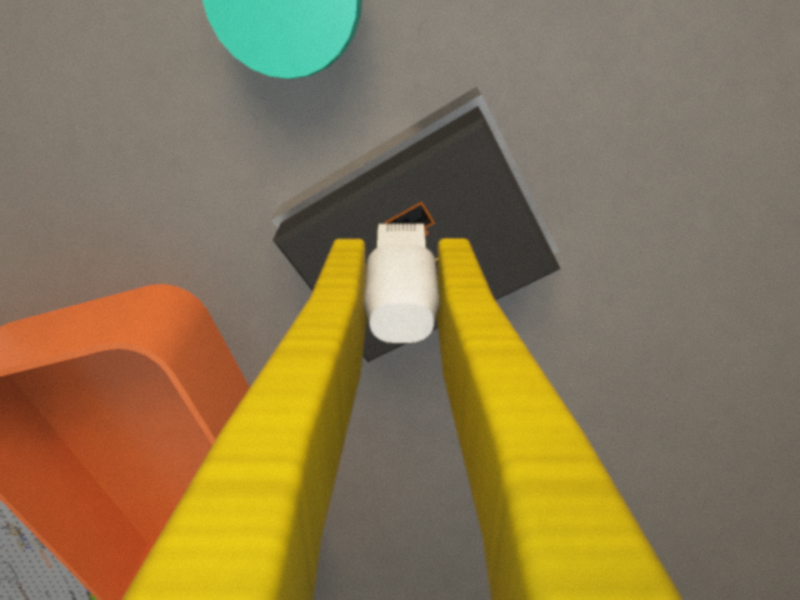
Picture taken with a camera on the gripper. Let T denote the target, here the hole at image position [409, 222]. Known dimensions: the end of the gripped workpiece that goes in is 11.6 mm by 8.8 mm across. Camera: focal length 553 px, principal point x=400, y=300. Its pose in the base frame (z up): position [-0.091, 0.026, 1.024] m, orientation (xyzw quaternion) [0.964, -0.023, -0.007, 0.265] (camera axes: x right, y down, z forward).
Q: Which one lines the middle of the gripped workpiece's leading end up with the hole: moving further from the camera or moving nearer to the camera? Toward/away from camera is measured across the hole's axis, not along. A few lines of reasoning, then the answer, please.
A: Tip at x=401, y=234, hole at x=409, y=222
Gap along the axis ≈ 25.4 mm
Pushed straight in, it lands at x=401, y=200
Its miss has a component of 22.6 px nearer to the camera
Scale that way ≈ 3.08 px/mm
Offset = 22.6 / 3.08 = 7.3 mm
Answer: further

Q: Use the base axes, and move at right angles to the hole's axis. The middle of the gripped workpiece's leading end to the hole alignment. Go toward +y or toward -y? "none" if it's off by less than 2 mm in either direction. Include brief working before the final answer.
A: Move to the right ≈ 2.5 mm, along [1.00, -0.02, 0.00]
Move further from the camera ≈ 7.3 mm, along [-0.02, -1.00, 0.00]
y: 2.5 × -0.02 + 7.3 × -1.0 = -7.4 mm
Answer: -y

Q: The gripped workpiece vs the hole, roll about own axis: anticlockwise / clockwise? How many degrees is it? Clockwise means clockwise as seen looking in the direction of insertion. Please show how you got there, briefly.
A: Across its tip, its midline runs from x=379, y=234 to x=423, y=234
Matched to the hole, that would run from x=382, y=244 to x=420, y=224
So it's rolled about 31° clockwise
Answer: 31° clockwise

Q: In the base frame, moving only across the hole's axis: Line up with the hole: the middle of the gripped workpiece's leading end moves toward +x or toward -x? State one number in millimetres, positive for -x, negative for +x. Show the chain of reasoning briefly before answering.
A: Move to the right ≈ 2.5 mm, along [1.00, -0.02, 0.00]
Move further from the camera ≈ 7.3 mm, along [-0.02, -1.00, 0.00]
x: 2.5 × 1.0 + 7.3 × -0.02 = 2.4 mm
Answer: -2.4

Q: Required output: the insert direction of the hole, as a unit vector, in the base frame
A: [0.00, 0.00, -1.00]

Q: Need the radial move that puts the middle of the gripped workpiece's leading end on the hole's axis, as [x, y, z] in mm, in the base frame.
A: [2.3, -7.4, 0.0]

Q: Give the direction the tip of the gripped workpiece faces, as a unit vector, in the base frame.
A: [0.00, 0.11, -0.99]

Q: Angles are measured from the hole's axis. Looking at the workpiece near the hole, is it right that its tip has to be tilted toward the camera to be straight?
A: No

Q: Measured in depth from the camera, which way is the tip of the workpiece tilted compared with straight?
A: Toward the camera
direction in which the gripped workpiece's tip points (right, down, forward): [0.00, -0.60, 0.80]
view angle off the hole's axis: 23°
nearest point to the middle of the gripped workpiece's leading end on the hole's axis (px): x=411, y=259
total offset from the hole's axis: 7.8 mm
